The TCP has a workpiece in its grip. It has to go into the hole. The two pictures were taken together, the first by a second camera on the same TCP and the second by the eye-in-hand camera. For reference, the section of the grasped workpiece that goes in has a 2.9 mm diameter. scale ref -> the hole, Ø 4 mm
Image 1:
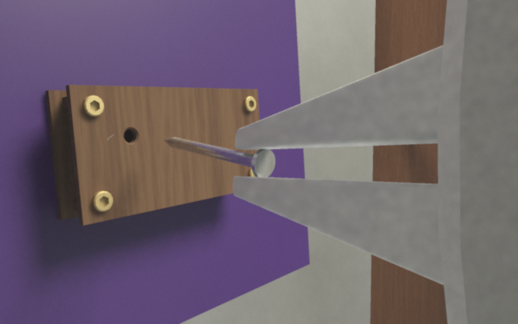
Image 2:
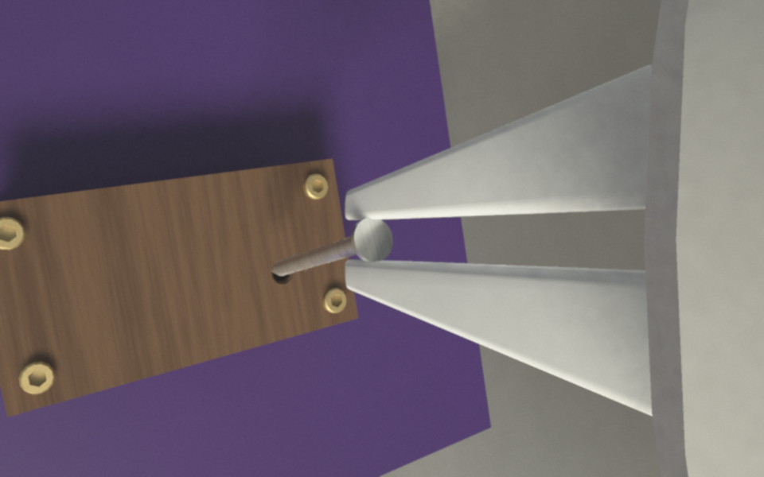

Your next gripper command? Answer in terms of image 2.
Tilt the workpiece's back end 9° toward the bottom of the picture, pivoting on its leading end. Shift the workpiece 6 mm to the far side. Then guide it straight in.
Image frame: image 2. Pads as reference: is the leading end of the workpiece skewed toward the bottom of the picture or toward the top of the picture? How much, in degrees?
Down, 9°
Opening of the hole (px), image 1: [131, 136]
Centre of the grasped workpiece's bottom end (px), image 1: [164, 140]
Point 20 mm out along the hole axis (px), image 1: [172, 133]
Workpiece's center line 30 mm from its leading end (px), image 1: [236, 157]
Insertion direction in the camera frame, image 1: [-0.73, -0.01, 0.69]
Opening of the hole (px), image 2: [282, 272]
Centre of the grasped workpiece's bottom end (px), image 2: [272, 270]
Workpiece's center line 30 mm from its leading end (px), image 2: [344, 248]
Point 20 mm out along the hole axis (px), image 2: [325, 276]
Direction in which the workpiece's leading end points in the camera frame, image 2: [-0.52, 0.16, 0.84]
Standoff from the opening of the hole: 8 mm
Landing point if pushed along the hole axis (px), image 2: [257, 269]
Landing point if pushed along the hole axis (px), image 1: [148, 141]
